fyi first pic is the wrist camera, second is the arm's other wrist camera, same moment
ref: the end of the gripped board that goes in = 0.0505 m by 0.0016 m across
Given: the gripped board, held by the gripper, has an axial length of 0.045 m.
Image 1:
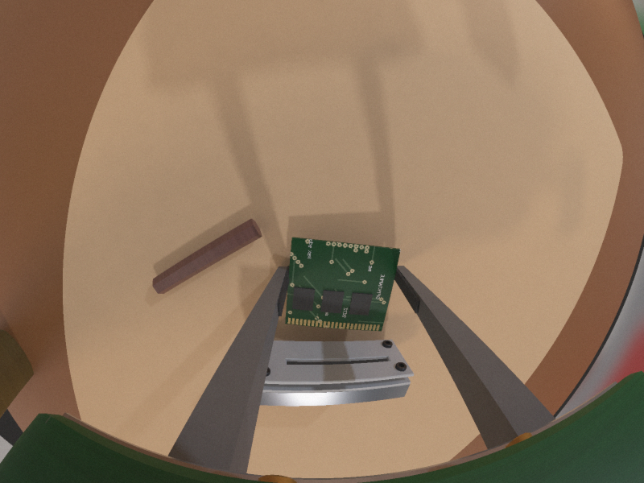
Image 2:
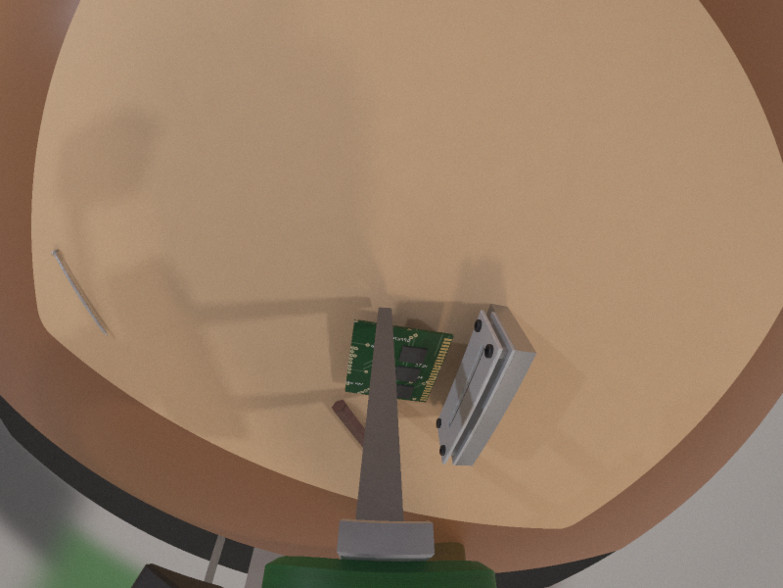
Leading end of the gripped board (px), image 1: (334, 327)
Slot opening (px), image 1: (340, 361)
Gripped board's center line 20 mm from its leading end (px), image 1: (339, 293)
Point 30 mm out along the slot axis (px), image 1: (351, 309)
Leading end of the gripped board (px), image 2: (438, 371)
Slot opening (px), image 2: (464, 390)
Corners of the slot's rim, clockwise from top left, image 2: (482, 344), (484, 348), (448, 429), (447, 423)
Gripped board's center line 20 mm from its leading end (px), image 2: (400, 366)
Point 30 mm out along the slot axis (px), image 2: (402, 383)
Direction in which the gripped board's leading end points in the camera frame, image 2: [0.99, 0.16, 0.07]
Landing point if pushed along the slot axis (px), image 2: (458, 374)
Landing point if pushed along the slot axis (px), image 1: (331, 343)
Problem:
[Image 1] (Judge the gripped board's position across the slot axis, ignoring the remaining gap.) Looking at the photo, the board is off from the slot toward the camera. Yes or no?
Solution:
No
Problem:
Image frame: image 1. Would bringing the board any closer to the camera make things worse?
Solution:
No
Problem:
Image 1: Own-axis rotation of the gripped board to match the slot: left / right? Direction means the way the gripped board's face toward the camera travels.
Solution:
Right
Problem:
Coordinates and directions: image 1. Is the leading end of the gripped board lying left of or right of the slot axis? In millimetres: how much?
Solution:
6.3 mm left
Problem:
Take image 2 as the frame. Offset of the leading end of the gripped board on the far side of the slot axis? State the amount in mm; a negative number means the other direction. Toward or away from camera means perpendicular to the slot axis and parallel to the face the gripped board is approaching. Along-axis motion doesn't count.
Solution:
12.2
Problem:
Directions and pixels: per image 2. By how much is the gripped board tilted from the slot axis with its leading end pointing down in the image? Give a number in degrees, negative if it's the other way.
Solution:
0
